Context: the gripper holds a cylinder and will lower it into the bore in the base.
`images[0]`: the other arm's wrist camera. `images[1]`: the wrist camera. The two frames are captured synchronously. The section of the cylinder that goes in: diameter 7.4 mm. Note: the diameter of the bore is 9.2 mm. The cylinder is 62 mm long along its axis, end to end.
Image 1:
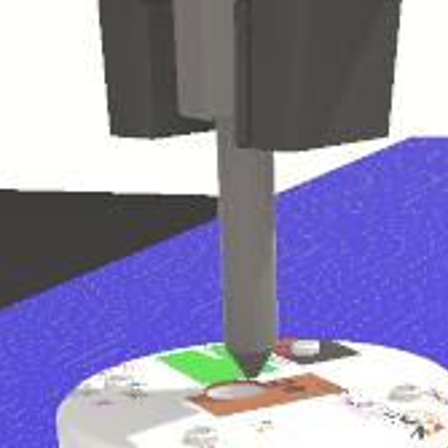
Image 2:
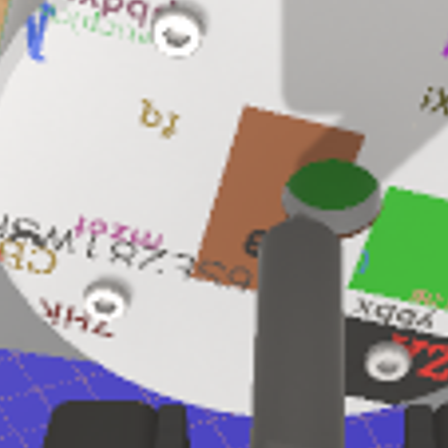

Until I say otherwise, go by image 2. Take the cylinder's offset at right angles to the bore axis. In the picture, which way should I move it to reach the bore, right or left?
right
